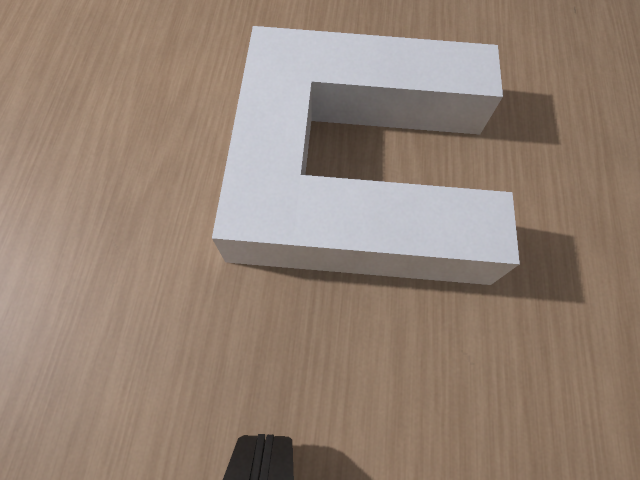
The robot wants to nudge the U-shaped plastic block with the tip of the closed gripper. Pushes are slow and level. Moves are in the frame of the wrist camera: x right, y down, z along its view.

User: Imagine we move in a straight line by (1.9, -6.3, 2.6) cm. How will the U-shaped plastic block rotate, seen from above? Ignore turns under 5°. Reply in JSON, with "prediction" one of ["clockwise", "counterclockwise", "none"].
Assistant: {"prediction": "none"}
